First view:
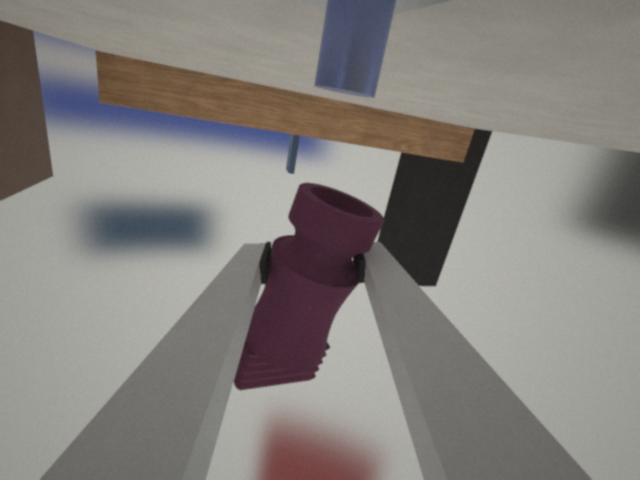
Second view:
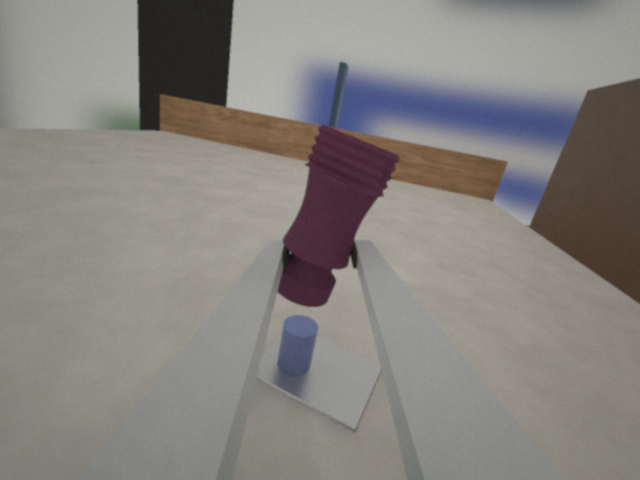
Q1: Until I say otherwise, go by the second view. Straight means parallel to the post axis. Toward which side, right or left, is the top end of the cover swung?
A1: right
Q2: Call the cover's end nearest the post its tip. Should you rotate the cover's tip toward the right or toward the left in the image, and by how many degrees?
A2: Toward the right, 11°
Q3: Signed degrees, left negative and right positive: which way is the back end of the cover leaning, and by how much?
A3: +11°
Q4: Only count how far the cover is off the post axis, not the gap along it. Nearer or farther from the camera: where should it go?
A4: farther
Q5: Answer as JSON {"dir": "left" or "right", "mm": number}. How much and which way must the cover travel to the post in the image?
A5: {"dir": "right", "mm": 3.7}
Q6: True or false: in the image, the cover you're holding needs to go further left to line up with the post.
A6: False
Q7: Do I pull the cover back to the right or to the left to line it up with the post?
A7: right
